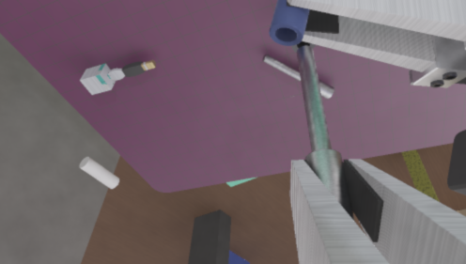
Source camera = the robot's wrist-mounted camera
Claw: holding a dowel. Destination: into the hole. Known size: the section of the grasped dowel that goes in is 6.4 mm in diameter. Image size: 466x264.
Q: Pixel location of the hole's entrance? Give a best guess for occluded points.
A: (285, 35)
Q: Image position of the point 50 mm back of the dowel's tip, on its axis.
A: (324, 165)
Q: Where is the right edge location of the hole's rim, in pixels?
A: (296, 37)
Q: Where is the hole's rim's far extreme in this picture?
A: (284, 42)
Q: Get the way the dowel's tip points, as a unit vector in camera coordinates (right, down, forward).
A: [0.00, -0.86, 0.51]
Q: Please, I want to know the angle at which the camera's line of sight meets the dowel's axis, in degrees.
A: 47°
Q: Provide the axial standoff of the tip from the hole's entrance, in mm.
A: 2.0 mm
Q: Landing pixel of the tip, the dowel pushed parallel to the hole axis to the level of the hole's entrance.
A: (305, 46)
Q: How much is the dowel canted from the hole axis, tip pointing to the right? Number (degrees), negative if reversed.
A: -16
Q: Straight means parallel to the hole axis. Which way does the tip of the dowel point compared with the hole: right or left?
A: Left
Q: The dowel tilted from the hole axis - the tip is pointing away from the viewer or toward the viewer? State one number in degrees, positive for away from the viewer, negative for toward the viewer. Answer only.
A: 10
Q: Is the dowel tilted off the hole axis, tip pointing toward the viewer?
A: no
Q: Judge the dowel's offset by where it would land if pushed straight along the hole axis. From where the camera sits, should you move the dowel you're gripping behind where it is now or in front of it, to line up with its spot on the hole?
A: In front
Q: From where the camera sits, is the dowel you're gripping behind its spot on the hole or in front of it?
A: Behind
